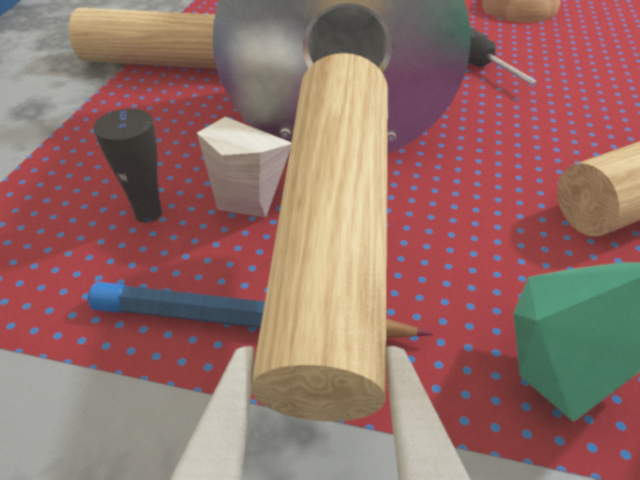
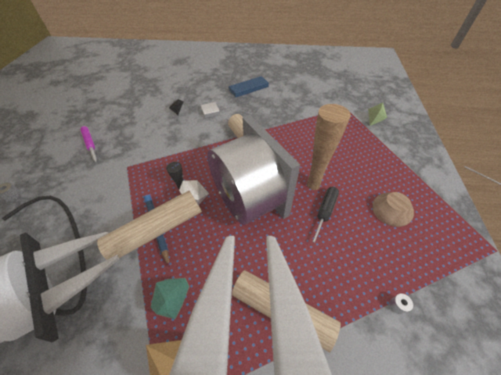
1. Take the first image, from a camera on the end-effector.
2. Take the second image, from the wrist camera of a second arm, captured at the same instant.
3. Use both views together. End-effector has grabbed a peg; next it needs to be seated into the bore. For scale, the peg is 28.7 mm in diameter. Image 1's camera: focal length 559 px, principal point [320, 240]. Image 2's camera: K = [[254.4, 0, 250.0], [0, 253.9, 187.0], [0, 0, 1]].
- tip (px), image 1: [344, 91]
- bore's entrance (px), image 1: [347, 48]
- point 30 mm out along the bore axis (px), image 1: [344, 86]
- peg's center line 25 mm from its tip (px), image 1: [339, 141]
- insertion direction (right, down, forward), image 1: [0.06, -0.69, 0.72]
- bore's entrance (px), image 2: [226, 188]
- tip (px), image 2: [195, 200]
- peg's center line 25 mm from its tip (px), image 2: [175, 211]
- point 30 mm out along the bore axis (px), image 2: [204, 198]
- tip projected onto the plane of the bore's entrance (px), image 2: [226, 186]
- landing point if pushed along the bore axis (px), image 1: [347, 40]
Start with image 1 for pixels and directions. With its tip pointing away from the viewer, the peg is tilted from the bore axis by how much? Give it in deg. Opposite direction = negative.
-8
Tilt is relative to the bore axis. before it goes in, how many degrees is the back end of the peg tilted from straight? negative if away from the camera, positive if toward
-8°
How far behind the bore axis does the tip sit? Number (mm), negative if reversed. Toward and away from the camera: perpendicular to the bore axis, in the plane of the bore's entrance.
-3.4
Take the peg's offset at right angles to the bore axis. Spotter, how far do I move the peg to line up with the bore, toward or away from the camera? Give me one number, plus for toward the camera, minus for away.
-3.4 mm
